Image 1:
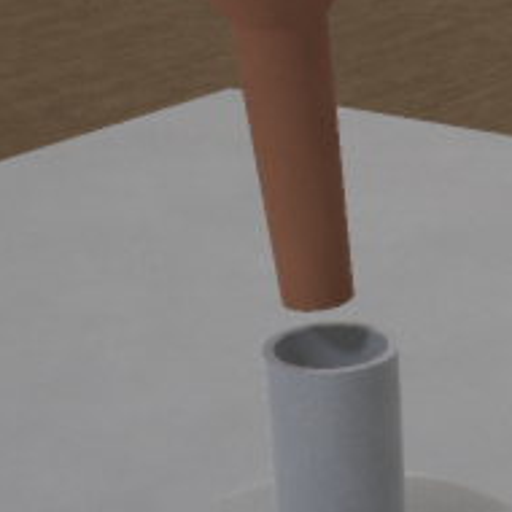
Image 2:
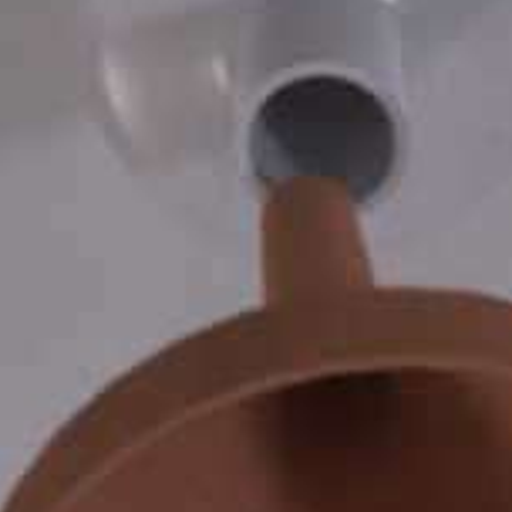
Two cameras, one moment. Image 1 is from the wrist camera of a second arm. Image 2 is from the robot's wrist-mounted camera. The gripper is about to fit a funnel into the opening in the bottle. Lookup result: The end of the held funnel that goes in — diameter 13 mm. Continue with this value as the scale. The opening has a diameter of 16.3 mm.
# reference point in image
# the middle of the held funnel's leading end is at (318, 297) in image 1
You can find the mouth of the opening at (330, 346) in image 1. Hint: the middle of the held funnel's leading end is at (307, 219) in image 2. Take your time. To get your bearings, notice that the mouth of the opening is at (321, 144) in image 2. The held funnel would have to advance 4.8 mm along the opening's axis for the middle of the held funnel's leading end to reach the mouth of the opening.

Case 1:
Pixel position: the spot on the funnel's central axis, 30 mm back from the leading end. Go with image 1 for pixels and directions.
(289, 91)

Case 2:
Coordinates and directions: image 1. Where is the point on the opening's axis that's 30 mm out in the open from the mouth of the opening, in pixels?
(317, 137)

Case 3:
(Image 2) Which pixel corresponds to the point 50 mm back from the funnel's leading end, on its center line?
(348, 467)

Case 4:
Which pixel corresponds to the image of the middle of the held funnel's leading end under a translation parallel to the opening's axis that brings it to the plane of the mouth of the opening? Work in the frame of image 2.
(307, 201)

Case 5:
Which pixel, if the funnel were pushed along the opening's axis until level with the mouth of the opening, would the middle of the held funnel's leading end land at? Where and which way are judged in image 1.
(320, 329)

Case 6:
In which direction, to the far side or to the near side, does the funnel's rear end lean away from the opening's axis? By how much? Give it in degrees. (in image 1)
Near side, 1°

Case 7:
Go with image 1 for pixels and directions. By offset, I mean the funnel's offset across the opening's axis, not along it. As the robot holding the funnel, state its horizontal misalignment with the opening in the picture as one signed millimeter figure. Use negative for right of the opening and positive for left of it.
+1 mm

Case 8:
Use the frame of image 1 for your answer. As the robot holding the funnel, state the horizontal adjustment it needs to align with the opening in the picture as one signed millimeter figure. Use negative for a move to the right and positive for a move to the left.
-1 mm

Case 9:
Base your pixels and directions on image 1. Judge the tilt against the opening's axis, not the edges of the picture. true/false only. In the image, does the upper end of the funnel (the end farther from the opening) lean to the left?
true

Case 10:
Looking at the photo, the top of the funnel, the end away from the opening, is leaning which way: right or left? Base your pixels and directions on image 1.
left

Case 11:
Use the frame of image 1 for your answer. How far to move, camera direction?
7 mm toward the camera.

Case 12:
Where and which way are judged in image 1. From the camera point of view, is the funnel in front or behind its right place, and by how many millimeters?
Behind, 7 mm

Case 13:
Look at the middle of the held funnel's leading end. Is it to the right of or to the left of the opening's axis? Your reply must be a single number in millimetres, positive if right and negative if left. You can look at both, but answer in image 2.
-2

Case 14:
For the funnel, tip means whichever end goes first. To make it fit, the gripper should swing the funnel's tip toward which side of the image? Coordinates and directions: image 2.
Right

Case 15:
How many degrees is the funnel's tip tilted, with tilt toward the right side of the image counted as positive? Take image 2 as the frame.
-4°
